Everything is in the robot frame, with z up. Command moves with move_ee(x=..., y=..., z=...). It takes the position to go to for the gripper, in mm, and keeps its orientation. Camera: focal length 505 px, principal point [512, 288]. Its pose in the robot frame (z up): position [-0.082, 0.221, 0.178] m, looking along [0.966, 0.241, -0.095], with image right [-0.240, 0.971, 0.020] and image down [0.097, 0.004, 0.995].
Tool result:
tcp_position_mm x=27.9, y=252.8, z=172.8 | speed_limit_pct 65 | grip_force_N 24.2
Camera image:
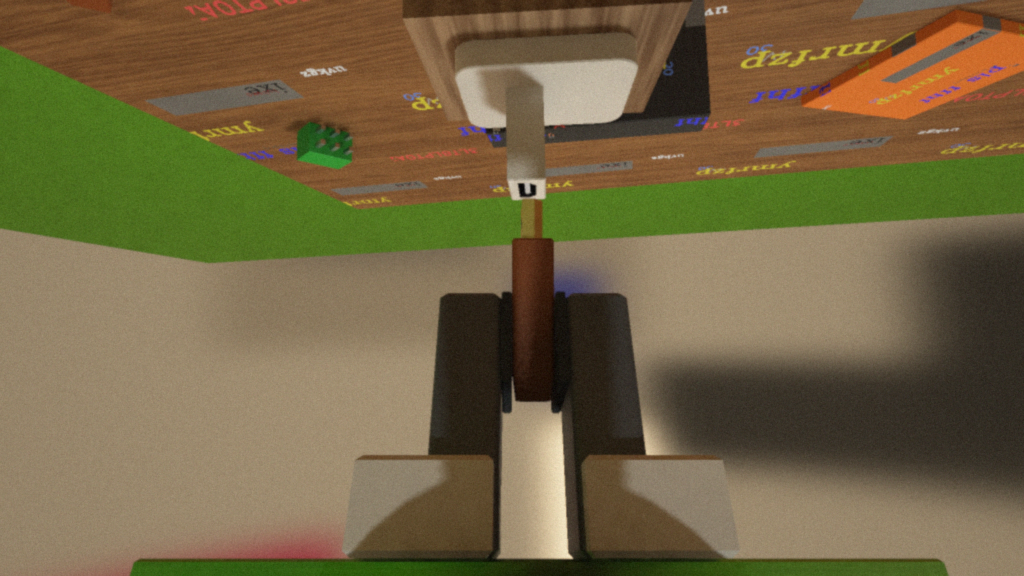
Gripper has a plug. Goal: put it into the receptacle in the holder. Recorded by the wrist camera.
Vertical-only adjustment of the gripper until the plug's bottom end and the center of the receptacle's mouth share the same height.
move_ee(x=27.9, y=252.8, z=161.3)
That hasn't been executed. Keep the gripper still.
move_ee(x=27.9, y=252.8, z=172.8)
